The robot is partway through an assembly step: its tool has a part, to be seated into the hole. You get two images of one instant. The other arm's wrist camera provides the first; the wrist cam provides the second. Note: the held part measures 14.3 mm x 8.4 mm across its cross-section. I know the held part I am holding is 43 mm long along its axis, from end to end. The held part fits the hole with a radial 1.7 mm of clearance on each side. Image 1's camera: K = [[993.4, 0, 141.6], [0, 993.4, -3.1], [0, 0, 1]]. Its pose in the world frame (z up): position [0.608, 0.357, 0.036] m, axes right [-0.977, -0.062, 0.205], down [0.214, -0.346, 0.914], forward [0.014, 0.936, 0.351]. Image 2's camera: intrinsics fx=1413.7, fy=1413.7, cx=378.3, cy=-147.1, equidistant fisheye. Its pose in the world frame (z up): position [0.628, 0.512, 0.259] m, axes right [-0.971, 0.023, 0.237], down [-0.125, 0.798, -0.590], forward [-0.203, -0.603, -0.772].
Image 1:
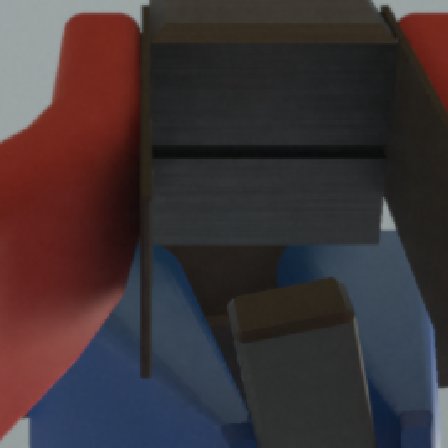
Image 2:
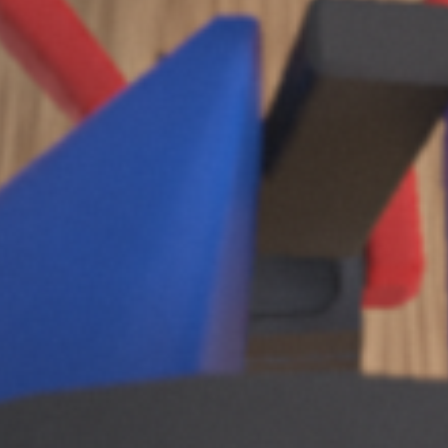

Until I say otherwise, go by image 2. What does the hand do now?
Tilt the part's back end 12° left, pivoting on its tip. Twist it 2° counterclockwise, as seen from its back end. Move the part 4.5 mm left. Then guide it straight in.

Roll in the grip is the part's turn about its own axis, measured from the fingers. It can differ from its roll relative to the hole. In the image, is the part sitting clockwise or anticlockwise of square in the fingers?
anticlockwise

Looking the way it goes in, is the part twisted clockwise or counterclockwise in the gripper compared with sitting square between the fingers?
It's twisted counterclockwise in the gripper.
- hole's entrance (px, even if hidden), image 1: [255, 198]
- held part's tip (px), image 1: [288, 303]
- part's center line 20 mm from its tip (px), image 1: [314, 435]
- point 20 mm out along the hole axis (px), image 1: [248, 345]
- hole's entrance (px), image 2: [261, 266]
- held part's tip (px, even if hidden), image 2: [296, 224]
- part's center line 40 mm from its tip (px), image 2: [382, 51]
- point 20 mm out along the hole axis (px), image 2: [253, 203]
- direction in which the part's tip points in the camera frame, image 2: [-0.24, 0.60, 0.76]
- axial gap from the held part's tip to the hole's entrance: 14.6 mm
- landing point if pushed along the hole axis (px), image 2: [299, 269]
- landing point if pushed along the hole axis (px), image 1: [295, 195]
